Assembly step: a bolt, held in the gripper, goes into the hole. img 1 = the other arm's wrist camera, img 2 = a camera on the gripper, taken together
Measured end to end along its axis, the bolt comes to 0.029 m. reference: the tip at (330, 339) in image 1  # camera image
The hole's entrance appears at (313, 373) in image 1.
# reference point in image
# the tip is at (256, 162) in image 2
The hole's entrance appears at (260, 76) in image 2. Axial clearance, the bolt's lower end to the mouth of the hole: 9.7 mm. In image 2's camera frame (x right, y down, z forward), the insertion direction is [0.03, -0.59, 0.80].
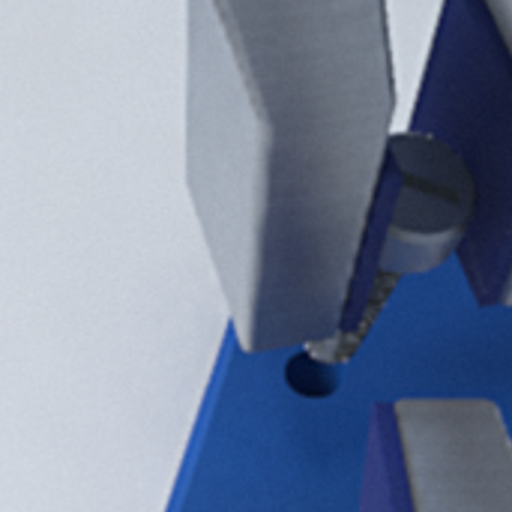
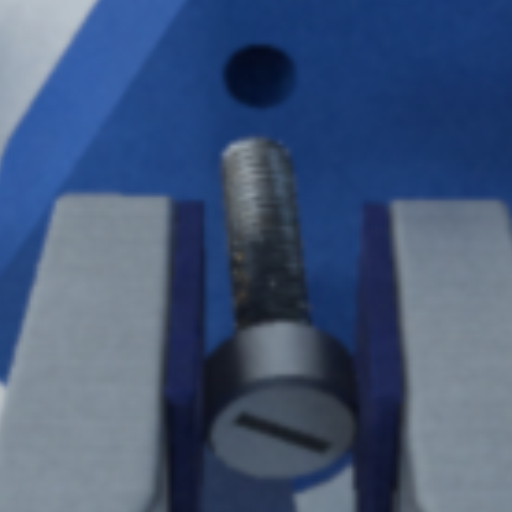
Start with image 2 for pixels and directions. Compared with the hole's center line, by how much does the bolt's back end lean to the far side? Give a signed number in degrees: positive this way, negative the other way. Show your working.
If it were straight, the bolt would be seen about 33° from end-on
It's seen about 43° from end-on
Its back end leans 43 - 33 = 10° to the far side, so its tip points to the near side
=> 10
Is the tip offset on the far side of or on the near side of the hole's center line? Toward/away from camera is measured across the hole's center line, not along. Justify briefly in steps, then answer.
Image 2: tip at (256, 162), hole at (260, 76)
Image 1: tip at (330, 339), hole at (313, 373)
Let g be the gap along the axis, d the offset away from image 2's camera, and s the offset to the right in image 2
s ≈ 0.1 mm
In image 2 it looks 7.0 mm out along the axis: 0.51 g + 0.86 d = 7.0
In image 1 it looks 3.8 mm out along the axis: 0.58 g - 0.75 d + 0.33 s = 3.8
Solving: g = 9.6 mm, d = 2.4 mm
=> far side
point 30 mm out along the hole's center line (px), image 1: (348, 188)
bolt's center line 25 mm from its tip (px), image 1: (404, 205)
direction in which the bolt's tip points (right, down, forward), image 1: [-0.16, 0.40, 0.90]
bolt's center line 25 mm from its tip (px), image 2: (279, 395)
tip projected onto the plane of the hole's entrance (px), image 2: (259, 101)
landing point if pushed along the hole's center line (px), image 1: (319, 392)
